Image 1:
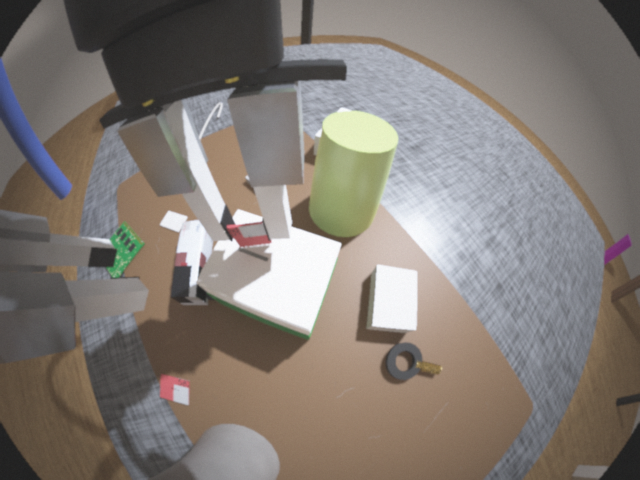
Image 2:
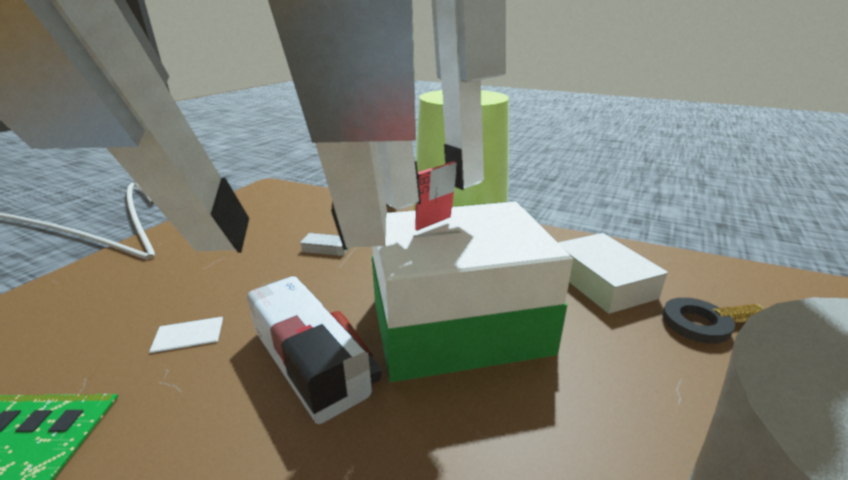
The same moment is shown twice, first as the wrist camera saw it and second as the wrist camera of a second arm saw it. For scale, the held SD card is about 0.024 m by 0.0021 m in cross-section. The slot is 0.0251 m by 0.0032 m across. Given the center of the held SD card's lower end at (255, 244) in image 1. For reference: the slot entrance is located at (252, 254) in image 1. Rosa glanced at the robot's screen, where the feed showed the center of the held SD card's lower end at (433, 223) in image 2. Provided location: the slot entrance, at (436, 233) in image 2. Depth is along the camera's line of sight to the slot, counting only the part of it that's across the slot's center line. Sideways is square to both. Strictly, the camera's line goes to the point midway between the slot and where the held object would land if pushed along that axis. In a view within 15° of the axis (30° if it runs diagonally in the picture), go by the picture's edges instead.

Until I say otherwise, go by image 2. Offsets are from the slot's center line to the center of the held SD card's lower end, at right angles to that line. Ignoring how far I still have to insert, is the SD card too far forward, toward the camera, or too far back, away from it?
It's too far back.
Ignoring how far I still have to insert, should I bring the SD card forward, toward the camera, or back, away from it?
I should bring it forward.
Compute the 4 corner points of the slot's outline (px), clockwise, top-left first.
(412, 234), (459, 230), (461, 232), (413, 237)
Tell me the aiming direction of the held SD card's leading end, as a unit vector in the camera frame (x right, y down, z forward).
[-0.06, 0.82, 0.57]
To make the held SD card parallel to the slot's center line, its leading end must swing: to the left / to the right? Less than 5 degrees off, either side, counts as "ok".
ok
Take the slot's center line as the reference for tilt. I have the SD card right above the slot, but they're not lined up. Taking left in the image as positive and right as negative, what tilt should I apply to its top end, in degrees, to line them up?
3°
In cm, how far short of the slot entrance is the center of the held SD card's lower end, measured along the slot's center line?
0.24 cm
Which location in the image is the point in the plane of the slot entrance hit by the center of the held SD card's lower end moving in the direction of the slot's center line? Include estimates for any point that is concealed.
(433, 227)
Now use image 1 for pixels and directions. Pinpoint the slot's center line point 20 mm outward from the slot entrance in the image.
(246, 240)
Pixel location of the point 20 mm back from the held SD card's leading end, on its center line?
(250, 232)
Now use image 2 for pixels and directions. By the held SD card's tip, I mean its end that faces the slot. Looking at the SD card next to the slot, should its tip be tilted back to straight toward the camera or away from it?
Its tip should be tilted back toward the camera.
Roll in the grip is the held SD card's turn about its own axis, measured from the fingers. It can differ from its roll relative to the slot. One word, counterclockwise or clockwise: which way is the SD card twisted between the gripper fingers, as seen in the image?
counterclockwise
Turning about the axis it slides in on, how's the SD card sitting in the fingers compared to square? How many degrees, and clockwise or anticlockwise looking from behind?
7 degrees anticlockwise
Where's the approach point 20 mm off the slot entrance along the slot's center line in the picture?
(437, 197)
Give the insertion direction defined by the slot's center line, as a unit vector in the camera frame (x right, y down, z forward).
[0.00, 0.88, 0.48]
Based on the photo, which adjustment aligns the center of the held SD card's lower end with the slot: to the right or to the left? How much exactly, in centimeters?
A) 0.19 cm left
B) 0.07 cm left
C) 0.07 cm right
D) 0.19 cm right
D
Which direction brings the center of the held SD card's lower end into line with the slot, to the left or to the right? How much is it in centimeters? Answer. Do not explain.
0.19 cm right
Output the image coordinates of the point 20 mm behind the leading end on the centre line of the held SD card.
(435, 189)
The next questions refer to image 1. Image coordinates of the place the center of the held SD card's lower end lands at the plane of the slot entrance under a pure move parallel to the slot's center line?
(256, 245)
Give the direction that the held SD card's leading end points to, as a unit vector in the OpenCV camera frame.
[-0.06, 0.38, 0.92]
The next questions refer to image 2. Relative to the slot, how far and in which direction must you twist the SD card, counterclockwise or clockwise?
Twist it 28° clockwise.
